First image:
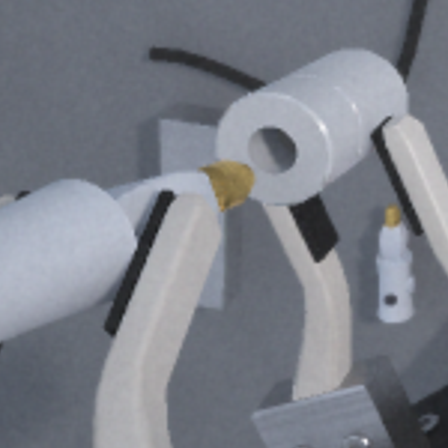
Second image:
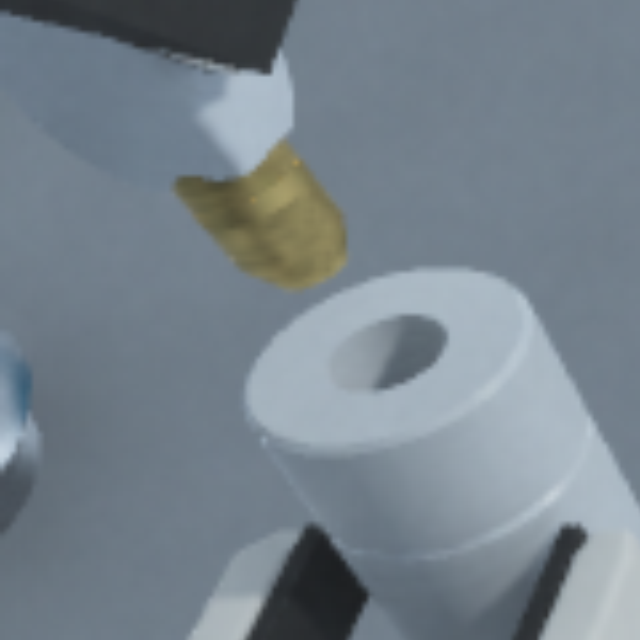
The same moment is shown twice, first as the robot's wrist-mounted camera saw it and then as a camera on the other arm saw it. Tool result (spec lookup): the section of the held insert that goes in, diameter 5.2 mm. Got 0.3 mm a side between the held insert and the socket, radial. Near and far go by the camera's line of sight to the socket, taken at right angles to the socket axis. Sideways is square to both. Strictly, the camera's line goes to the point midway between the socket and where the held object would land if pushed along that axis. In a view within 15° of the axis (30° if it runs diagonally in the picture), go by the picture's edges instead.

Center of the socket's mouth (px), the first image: (272, 150)
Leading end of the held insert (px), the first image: (243, 176)
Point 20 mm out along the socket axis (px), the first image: (173, 211)
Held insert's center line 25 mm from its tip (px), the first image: (43, 258)
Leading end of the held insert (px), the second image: (315, 270)
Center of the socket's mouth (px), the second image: (387, 352)
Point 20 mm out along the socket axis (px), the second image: (196, 45)
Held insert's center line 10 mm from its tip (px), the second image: (183, 107)
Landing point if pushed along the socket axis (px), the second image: (374, 364)
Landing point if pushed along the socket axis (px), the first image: (273, 158)
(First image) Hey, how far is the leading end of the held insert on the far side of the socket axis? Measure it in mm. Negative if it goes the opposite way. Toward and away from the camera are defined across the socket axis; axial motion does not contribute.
0.5
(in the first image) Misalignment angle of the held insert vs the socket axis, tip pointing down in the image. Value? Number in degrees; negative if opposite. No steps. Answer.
8
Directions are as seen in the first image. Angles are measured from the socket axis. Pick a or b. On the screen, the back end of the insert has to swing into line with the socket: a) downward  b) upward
a
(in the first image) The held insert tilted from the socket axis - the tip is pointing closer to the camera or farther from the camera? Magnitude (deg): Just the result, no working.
Closer, 11°
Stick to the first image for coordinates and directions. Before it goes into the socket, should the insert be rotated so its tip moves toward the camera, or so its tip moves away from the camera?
It should be rotated so its tip moves away from the camera.
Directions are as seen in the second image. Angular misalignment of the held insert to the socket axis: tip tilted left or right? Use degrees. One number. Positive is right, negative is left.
6
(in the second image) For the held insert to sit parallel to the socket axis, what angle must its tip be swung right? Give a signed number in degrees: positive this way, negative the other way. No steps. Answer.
-6
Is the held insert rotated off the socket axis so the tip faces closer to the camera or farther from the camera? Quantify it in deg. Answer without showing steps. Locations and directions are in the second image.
Closer, 12°
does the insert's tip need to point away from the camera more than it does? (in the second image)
yes
